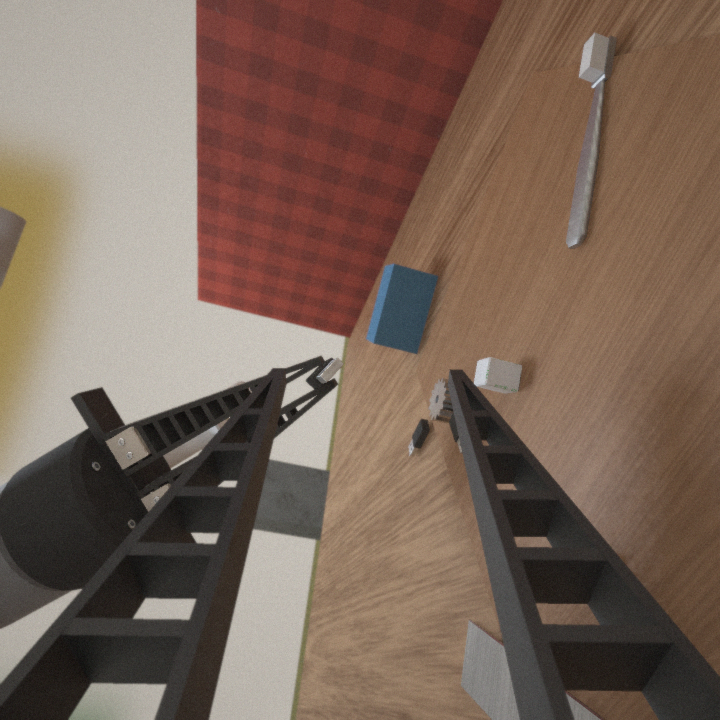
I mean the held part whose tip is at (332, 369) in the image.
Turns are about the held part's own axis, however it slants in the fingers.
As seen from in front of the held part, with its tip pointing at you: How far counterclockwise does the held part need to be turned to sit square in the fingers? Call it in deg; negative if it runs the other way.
-16
